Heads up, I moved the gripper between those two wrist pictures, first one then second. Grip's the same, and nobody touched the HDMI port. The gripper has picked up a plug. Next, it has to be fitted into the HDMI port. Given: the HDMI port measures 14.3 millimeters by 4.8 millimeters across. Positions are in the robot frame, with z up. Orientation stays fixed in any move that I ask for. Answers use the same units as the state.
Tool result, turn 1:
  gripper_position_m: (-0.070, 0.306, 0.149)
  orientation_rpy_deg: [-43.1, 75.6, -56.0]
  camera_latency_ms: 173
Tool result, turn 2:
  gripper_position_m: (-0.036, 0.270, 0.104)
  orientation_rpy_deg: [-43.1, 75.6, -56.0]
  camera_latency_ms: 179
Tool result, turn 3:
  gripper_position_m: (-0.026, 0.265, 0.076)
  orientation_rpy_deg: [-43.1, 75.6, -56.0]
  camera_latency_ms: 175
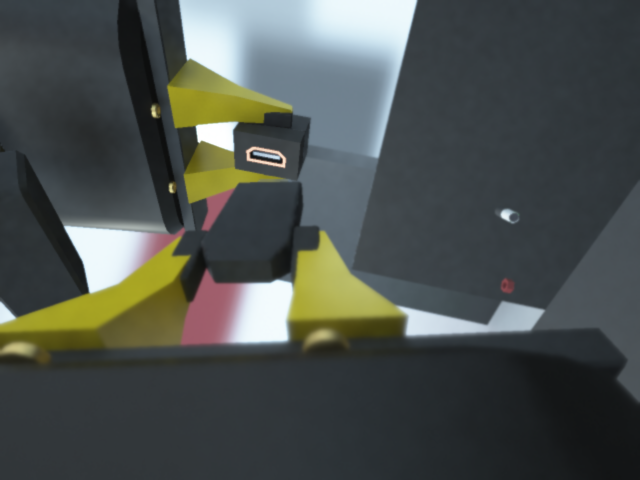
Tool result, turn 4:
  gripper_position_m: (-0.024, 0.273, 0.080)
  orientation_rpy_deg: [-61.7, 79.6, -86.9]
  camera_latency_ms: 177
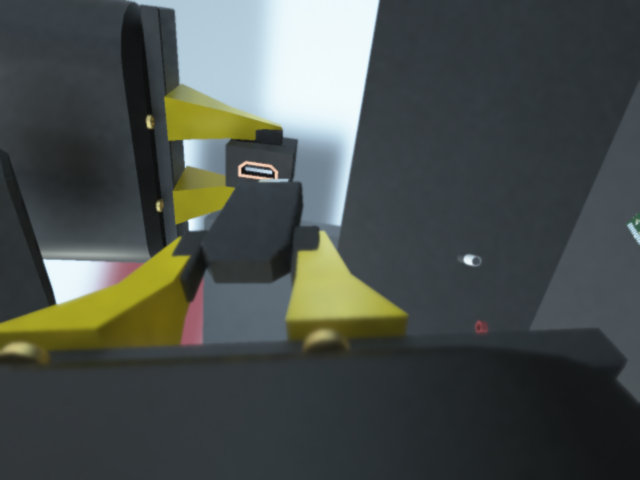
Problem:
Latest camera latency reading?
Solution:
177 ms
